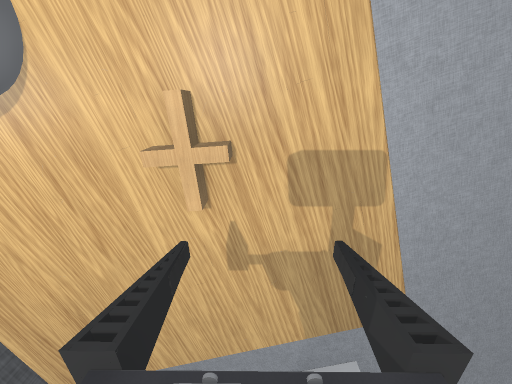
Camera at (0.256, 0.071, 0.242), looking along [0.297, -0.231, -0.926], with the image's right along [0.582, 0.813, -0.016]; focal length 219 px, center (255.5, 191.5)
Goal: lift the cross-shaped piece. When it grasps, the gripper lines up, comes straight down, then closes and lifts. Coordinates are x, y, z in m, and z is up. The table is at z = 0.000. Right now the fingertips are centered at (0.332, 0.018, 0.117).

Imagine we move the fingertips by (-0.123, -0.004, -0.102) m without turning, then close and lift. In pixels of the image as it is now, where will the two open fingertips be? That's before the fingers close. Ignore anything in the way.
(131, 98) and (235, 96)

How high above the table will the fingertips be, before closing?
0.016 m

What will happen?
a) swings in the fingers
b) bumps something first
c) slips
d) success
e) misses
d
